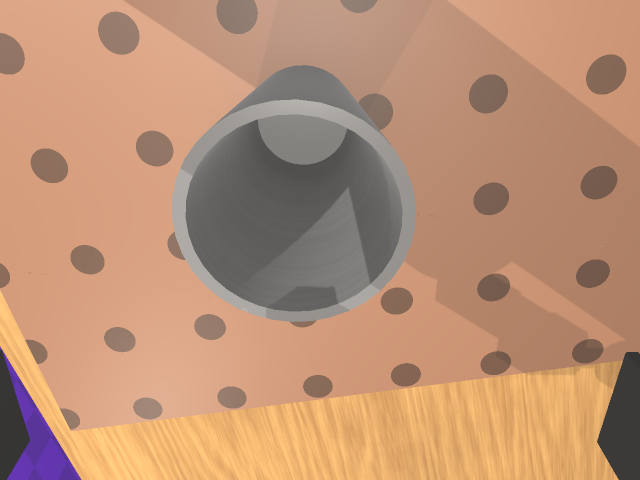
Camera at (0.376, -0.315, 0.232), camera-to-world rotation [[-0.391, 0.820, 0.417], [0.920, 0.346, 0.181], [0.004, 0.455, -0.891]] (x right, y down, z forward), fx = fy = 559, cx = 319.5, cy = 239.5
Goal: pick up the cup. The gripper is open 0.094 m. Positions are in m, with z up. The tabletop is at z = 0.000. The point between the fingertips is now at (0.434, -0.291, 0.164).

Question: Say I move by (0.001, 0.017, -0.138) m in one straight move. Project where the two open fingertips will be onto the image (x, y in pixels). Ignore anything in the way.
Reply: (233, 158) and (476, 160)

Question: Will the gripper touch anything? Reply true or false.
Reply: true
